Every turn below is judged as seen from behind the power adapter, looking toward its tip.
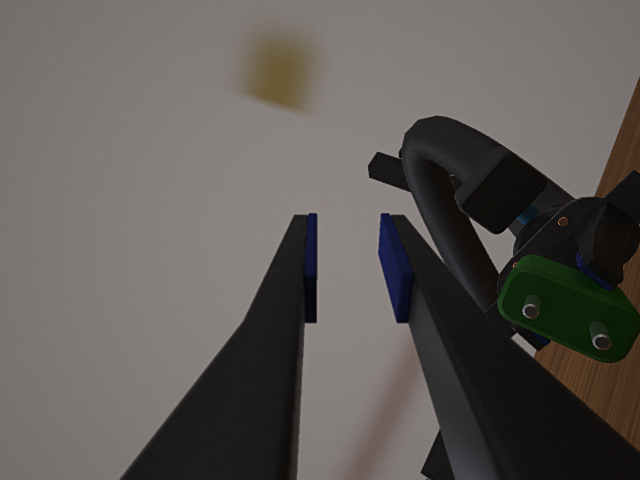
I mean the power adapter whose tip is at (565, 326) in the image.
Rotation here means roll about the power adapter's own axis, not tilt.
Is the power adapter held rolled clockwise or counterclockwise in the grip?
clockwise
